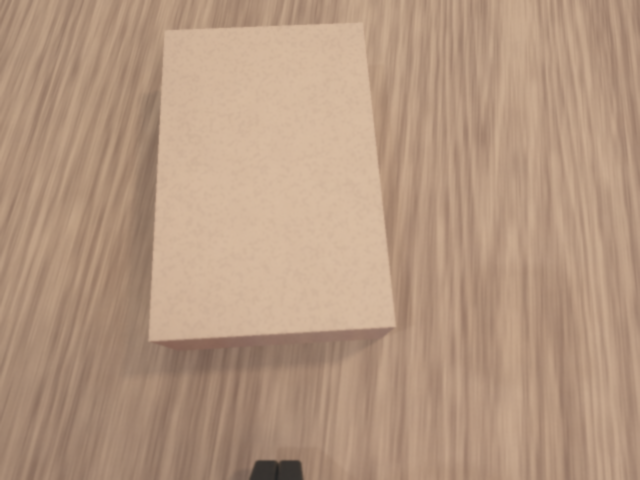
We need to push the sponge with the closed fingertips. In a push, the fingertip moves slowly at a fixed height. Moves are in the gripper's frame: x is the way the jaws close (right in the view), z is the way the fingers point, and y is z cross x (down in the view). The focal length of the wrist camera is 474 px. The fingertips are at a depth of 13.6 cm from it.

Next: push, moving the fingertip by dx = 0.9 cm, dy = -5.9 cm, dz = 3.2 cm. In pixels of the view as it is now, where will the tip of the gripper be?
(313, 251)

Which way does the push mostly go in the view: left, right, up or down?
up

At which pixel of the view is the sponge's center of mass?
(272, 183)

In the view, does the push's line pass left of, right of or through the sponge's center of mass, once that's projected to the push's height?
Right of it

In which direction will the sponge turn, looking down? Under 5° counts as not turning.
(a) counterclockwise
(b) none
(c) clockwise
a

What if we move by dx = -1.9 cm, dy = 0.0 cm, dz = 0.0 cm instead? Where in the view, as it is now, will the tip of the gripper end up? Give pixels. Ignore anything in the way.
(213, 473)
